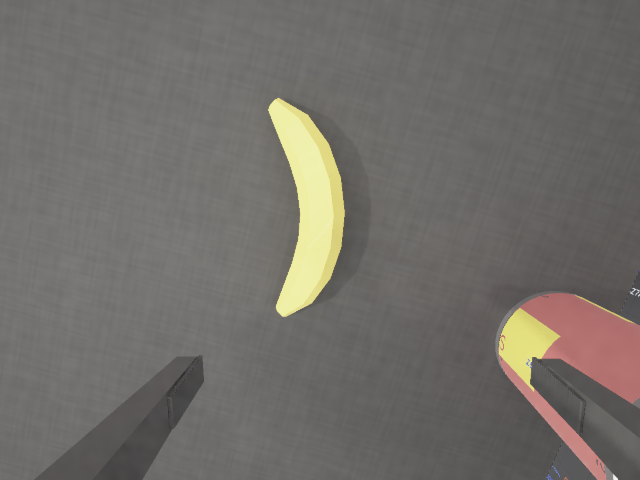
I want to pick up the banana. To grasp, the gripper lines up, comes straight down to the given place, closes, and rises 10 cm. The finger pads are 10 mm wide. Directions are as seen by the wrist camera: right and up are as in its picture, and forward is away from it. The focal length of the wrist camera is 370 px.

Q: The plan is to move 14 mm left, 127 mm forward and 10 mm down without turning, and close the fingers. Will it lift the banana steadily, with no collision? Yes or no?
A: No
